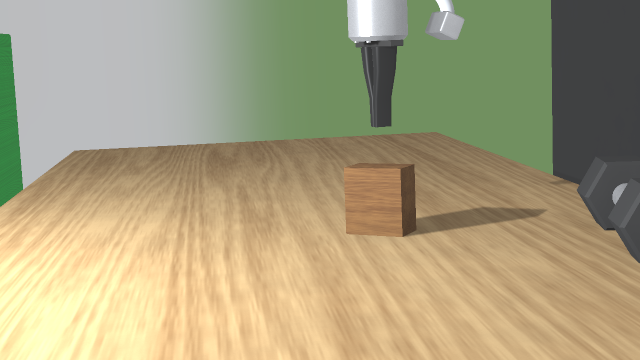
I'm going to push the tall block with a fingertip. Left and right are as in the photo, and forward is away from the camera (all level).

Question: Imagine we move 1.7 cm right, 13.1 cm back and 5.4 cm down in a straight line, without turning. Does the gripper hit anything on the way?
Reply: Yes
